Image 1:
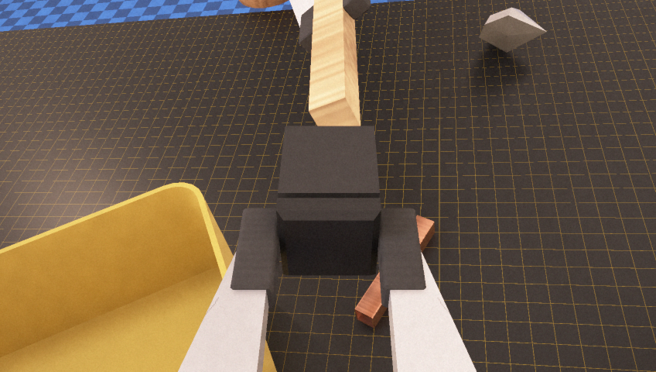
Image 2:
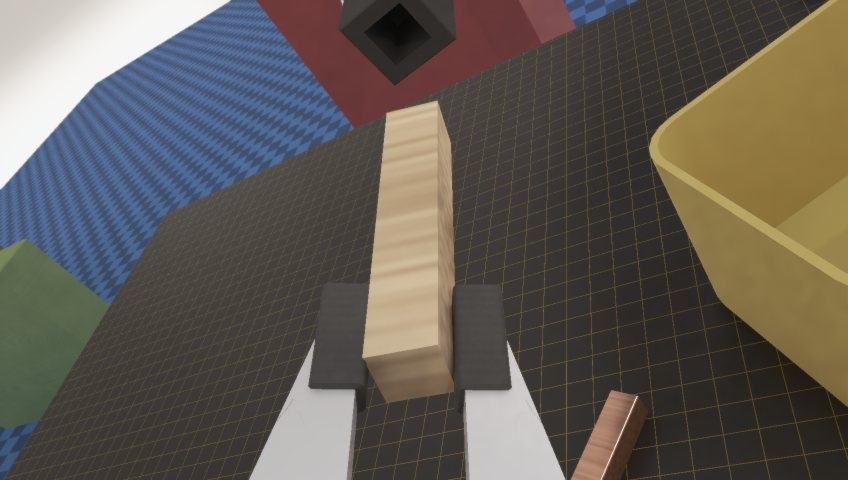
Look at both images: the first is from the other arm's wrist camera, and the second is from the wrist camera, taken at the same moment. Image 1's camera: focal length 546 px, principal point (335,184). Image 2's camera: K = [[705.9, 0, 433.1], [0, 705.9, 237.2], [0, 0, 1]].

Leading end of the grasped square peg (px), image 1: (334,118)
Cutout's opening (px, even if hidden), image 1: (329,158)
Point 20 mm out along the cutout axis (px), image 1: (330,111)
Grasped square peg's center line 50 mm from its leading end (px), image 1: (334,32)
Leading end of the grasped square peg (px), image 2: (419,128)
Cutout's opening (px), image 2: (397,34)
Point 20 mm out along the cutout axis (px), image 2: (396,75)
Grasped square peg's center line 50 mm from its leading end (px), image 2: (414,281)
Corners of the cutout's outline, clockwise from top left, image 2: (363,32), (399,2), (431,37), (395,65)
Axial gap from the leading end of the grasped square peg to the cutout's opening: 30 mm
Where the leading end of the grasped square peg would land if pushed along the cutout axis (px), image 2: (419,64)
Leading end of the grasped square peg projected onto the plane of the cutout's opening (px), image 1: (334,186)

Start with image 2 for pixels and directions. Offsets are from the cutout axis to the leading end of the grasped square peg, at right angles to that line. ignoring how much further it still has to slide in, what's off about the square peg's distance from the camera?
it's too far

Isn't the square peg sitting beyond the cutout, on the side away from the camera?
Yes

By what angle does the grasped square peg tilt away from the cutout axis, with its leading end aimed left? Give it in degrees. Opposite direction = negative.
-1

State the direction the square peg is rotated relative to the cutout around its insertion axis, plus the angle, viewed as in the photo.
clockwise, 24°

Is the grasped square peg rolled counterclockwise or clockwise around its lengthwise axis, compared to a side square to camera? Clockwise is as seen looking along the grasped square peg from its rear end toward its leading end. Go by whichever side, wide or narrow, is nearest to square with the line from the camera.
Counterclockwise

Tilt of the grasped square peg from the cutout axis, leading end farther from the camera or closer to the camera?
Farther

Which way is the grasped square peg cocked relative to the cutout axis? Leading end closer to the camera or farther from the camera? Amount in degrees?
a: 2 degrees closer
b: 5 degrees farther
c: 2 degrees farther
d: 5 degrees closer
c

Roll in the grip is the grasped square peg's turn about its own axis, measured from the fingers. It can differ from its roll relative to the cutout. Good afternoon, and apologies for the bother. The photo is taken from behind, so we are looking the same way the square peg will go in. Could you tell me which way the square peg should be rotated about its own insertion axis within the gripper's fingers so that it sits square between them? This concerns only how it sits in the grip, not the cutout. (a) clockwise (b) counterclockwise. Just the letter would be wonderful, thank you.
a

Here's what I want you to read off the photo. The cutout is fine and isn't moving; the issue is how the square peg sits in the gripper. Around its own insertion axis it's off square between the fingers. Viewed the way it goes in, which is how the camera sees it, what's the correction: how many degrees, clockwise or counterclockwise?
17 degrees clockwise
